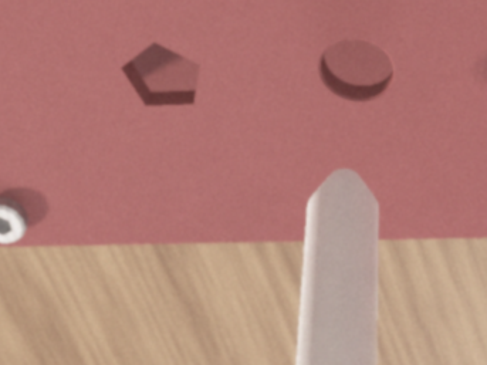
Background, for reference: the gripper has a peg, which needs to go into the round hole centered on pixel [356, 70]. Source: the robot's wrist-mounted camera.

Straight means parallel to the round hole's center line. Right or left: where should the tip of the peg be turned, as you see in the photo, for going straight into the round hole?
right

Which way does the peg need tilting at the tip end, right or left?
Right

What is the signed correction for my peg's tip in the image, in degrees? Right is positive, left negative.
6°

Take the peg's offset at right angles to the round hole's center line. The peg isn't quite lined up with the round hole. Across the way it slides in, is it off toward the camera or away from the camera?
away

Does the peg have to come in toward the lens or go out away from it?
in

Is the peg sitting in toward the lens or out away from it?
out
